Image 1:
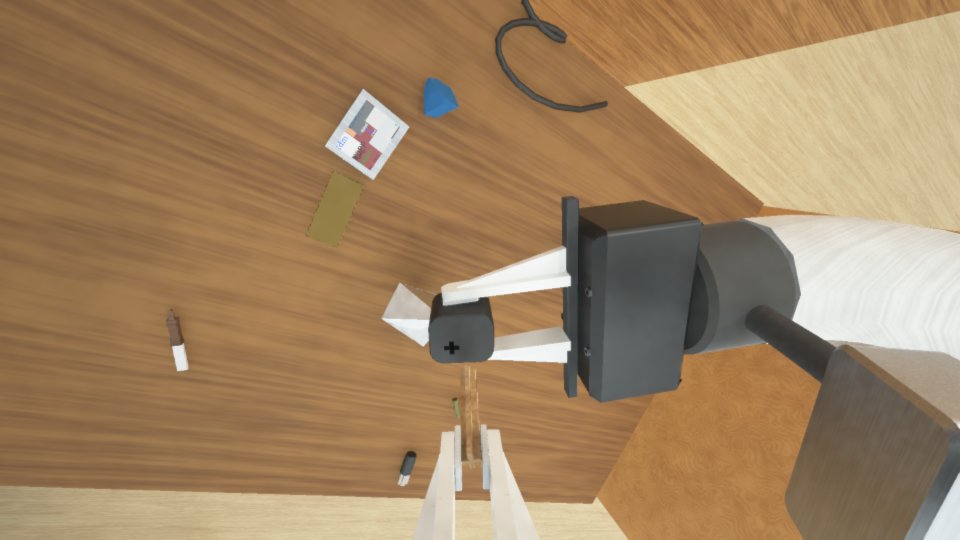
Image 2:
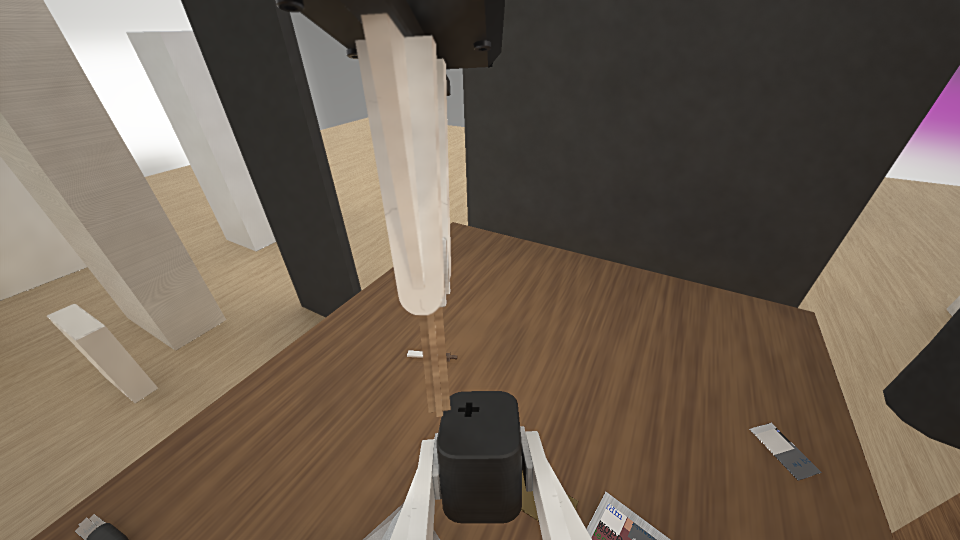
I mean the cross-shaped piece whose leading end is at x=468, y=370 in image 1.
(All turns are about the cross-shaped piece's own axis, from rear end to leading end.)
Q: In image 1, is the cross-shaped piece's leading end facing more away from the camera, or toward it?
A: Away
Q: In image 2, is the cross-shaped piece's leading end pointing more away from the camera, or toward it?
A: Away
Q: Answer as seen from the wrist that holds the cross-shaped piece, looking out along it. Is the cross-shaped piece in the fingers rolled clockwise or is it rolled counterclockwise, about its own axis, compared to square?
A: Counterclockwise
